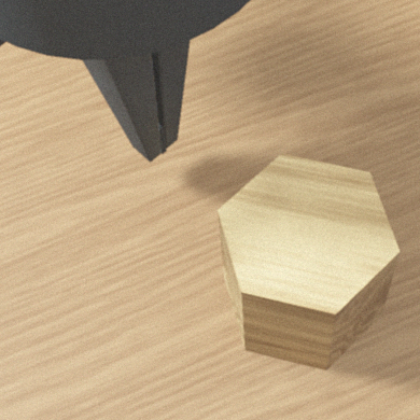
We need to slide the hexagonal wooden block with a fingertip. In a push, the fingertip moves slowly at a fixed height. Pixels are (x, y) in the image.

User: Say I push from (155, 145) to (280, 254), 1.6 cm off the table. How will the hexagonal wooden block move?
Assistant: It slides along with almost no turn.
